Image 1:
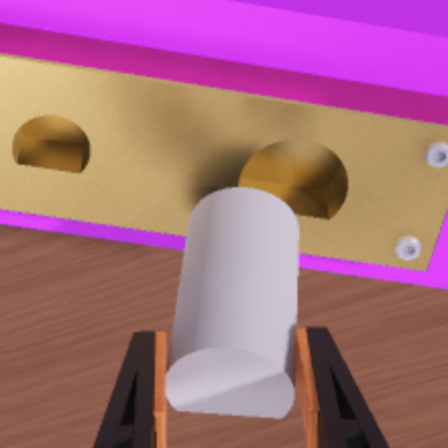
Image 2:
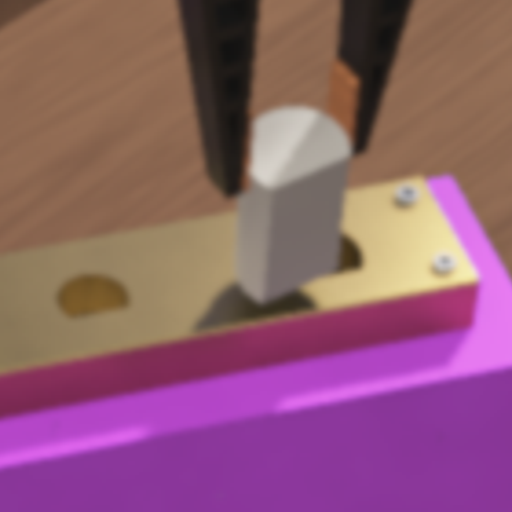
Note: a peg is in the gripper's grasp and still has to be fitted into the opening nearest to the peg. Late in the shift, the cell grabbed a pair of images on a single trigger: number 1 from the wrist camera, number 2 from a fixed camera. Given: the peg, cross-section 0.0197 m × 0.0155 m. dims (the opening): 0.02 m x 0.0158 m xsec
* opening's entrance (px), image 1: (293, 186)
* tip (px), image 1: (243, 228)
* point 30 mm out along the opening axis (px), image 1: (312, 292)
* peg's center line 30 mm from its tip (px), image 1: (231, 366)
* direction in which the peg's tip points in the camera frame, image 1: [0.09, -0.55, 0.83]
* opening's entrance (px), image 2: (312, 257)
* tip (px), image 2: (285, 265)
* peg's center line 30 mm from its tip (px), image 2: (294, 166)
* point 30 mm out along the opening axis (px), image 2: (325, 135)
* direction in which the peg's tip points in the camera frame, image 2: [0.00, 0.47, 0.88]
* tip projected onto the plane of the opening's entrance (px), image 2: (283, 288)
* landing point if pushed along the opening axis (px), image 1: (241, 210)

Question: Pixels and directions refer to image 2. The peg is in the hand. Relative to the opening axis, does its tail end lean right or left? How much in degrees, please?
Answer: 0°

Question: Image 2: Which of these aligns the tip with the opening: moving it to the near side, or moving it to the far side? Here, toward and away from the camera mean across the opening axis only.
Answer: far side

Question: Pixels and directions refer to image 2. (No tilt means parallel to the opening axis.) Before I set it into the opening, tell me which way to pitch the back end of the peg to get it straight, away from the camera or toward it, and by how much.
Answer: Away from the camera by 12°

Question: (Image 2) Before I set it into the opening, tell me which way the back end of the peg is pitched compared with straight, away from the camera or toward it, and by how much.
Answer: Toward the camera by 12°

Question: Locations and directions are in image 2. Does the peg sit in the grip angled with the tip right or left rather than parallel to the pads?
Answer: right

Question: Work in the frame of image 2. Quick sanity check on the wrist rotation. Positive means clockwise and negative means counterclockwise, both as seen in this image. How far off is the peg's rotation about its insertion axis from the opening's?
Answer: -11°

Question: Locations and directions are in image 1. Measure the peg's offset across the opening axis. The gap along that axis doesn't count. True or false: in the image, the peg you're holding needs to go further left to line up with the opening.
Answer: False

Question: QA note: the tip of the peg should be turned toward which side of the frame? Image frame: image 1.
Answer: Left

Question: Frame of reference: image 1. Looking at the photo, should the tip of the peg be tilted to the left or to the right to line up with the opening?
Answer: To the left.
